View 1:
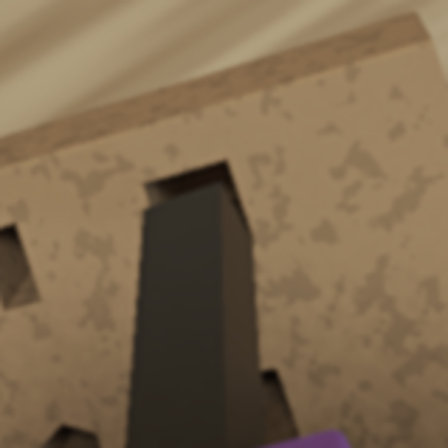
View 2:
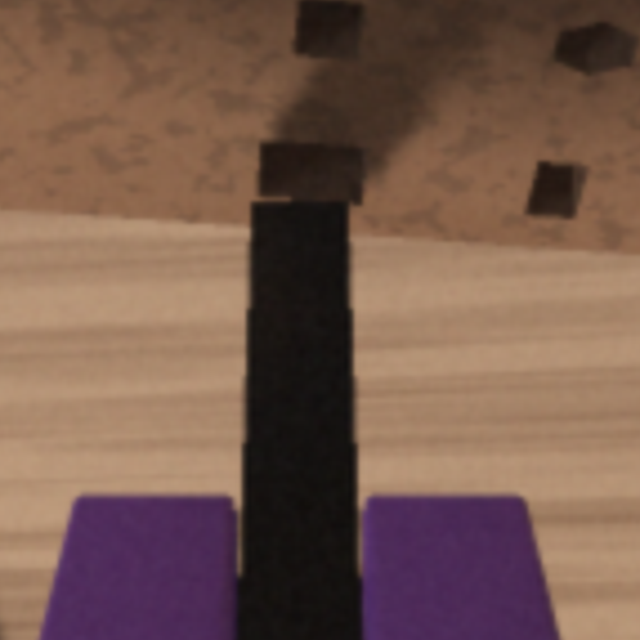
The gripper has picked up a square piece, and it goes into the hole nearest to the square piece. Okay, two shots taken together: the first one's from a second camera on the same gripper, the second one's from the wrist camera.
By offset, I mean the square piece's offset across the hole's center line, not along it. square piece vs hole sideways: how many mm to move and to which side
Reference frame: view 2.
1 mm, right

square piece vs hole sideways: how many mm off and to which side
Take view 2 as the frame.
1 mm, left

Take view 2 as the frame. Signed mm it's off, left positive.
1 mm

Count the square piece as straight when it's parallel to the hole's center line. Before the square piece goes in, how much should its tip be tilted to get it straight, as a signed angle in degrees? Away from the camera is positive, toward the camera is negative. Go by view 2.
-20°

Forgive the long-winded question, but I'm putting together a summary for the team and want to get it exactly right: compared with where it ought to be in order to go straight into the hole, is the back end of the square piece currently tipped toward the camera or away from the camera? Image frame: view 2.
Toward

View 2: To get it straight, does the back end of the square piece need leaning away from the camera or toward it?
Away from the camera

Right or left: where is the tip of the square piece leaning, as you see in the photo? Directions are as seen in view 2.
left

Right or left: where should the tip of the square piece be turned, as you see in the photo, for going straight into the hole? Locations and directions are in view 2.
right

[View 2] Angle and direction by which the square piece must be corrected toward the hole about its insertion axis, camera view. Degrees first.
4° clockwise

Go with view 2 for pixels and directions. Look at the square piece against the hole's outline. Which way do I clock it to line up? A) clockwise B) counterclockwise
A

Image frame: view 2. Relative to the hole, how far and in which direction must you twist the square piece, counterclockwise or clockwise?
Twist it 4° clockwise.
